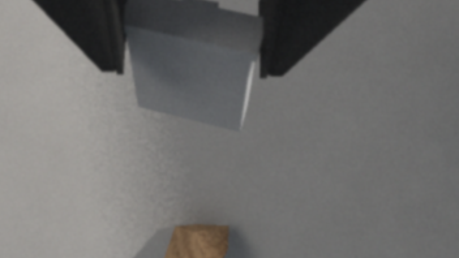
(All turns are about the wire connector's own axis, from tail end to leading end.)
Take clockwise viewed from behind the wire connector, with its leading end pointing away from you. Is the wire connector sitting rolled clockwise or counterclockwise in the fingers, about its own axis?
clockwise
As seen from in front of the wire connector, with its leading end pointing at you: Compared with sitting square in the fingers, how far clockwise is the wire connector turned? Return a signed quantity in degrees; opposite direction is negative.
-14
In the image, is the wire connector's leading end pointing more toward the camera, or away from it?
away
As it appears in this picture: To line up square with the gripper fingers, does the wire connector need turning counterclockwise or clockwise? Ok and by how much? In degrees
counterclockwise, 14°
